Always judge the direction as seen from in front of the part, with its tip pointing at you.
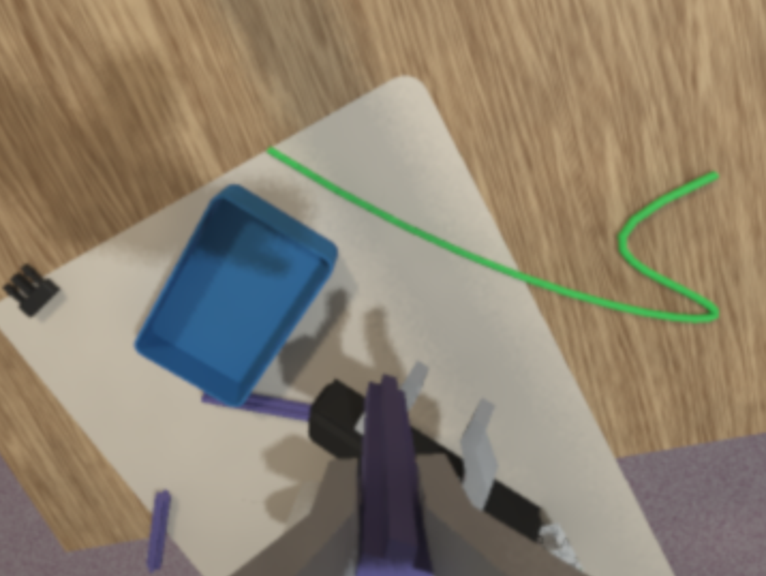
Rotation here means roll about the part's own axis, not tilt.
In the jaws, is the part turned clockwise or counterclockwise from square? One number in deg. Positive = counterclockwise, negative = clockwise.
19
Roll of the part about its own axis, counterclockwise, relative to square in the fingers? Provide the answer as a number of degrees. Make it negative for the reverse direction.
19
